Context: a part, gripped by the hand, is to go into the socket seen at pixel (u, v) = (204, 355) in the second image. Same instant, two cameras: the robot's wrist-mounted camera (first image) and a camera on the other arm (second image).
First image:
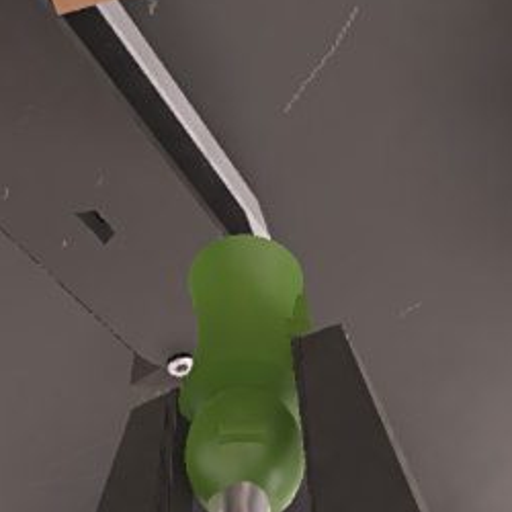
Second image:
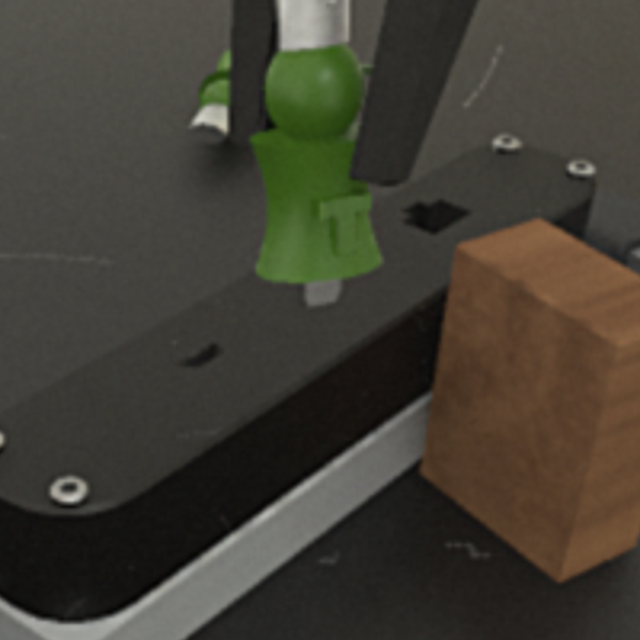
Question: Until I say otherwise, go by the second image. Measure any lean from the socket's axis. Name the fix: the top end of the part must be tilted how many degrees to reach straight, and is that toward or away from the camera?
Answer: 12 degrees toward the camera

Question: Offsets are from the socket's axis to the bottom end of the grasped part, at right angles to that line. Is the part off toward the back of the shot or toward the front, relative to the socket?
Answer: Toward the front

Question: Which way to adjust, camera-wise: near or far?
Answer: Far.

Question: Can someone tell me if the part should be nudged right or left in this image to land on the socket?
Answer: It should be nudged left.

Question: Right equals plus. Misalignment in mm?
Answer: 16 mm

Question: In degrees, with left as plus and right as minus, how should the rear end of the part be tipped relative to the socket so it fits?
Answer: -6°

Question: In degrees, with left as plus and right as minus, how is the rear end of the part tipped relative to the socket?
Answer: +6°

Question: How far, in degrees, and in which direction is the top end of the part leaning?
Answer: 6° to the left
